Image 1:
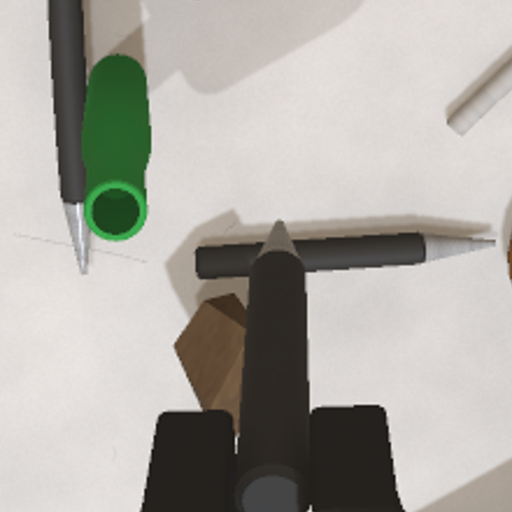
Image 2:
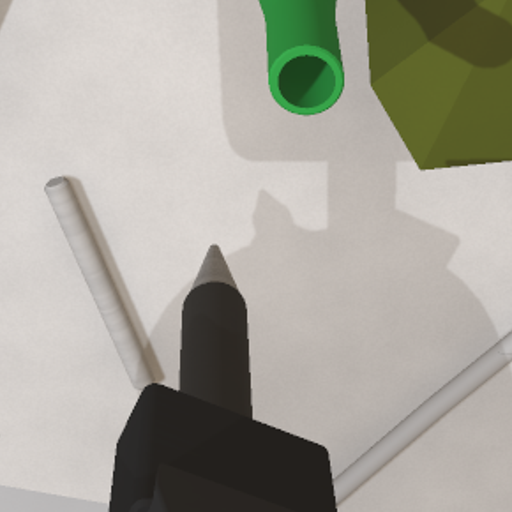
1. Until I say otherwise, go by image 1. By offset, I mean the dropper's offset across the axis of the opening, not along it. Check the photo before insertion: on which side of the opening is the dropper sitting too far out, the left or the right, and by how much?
The right, 29.0 mm
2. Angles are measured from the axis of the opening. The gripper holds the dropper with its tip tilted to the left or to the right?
The tip is tilted to the right.
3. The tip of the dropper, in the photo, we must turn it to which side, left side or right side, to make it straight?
left
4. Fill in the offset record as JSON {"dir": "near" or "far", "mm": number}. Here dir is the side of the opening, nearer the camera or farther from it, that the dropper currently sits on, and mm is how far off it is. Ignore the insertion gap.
{"dir": "far", "mm": 5.7}
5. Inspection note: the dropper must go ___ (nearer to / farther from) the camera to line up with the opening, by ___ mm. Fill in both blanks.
Nearer to, 5.7 mm
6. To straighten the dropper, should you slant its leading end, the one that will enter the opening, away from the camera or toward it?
away
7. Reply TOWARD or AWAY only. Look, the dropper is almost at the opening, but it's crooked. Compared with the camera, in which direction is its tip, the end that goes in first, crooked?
TOWARD
